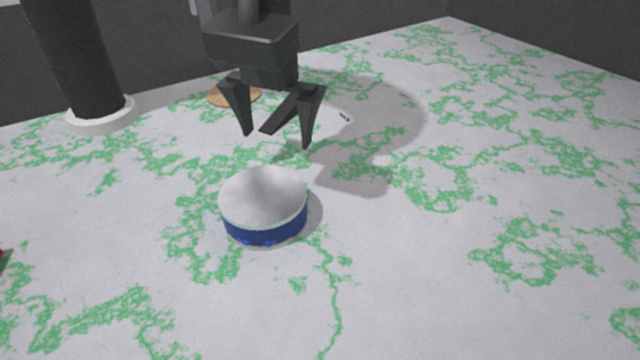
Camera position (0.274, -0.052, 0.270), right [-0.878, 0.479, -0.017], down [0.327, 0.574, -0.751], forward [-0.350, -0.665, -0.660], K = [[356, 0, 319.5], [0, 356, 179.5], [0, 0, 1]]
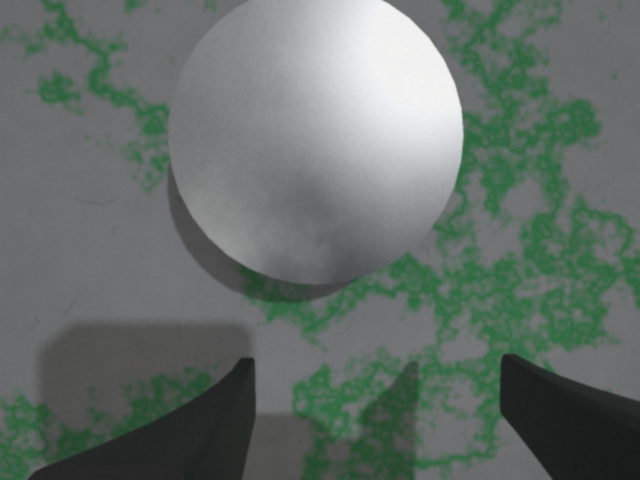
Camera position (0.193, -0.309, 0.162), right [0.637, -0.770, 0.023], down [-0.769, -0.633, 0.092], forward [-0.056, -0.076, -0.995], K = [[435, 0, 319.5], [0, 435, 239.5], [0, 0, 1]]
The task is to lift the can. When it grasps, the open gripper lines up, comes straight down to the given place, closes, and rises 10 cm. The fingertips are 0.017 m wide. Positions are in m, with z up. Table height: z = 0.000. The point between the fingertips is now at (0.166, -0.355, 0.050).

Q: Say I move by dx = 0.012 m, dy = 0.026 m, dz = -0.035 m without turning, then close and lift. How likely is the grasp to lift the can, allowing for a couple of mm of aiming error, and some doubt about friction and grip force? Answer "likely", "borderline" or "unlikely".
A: unlikely
